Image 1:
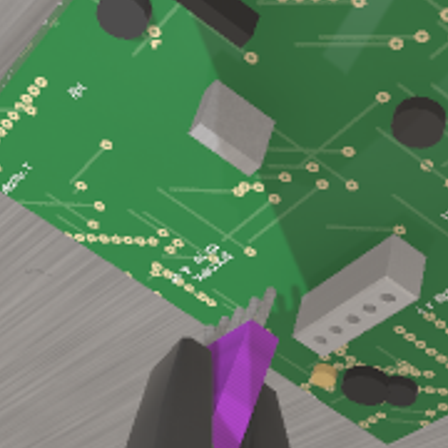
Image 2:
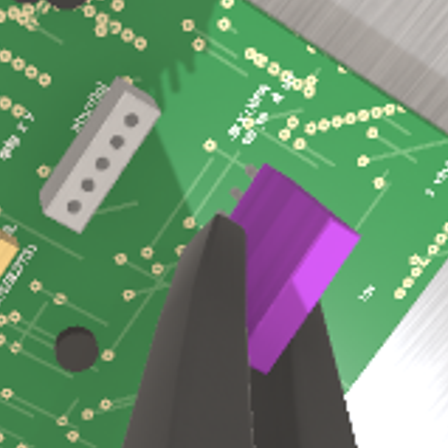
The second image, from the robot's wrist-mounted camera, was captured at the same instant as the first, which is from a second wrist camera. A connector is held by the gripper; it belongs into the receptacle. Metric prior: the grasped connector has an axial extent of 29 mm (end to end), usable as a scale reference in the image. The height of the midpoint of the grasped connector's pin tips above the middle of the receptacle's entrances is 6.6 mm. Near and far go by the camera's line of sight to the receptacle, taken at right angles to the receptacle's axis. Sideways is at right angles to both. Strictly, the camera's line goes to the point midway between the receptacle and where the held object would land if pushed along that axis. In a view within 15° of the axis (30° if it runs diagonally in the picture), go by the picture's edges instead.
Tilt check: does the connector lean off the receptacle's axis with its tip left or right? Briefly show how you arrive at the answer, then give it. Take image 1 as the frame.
Tip at x=240, y=310
10 mm back along its center line: x=217, y=368
If it were straight, that would be at x=223, y=368
The difference has a component of 5.8 px left
At about 7.83 px/mm, that's 5.8 / 7.83 = 0.7 mm
Its back end leans asin(0.7 / 10) = 4° that way, so its tip points right
So: right

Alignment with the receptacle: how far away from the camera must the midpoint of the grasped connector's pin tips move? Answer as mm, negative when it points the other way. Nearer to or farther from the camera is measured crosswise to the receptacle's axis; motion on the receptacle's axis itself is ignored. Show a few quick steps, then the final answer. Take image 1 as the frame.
Image 1: tip at x=240, y=310, receptacle at x=352, y=320
Image 2: tip at x=220, y=214, receptacle at x=102, y=164
Let g be the gap along the axis, d the offset away from image 1's camera, and s the offset to the right in image 1
s ≈ -14.8 mm
In image 1 it looks 1.8 mm out along the axis: 0.76 g + 0.64 d + 0.04 s = 1.8
In image 2 it looks 11.7 mm out along the axis: 0.35 g - 0.85 d - 0.39 s = 11.7
Solving: g = 6.7 mm, d = -4.2 mm
So: 4.2

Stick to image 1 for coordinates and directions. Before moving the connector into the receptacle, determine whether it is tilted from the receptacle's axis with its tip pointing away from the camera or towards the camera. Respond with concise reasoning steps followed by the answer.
Tip at x=240, y=310
10 mm back along its center line: x=217, y=368
If it were straight, that would be at x=223, y=368
The difference has a component of 2.4 px away from the camera
At about 4.65 px/mm, that's 2.4 / 4.65 = 0.5 mm
Its back end leans asin(0.5 / 10) = 3° that way, so its tip points towards the camera
So: towards

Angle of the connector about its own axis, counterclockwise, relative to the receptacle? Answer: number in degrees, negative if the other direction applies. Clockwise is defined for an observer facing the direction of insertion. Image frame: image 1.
0
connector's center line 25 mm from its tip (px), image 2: x=285, y=284
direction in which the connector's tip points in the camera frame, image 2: [-0.24, -0.28, 0.93]
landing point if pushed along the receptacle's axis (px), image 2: x=209, y=196
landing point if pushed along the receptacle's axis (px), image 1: x=251, y=274
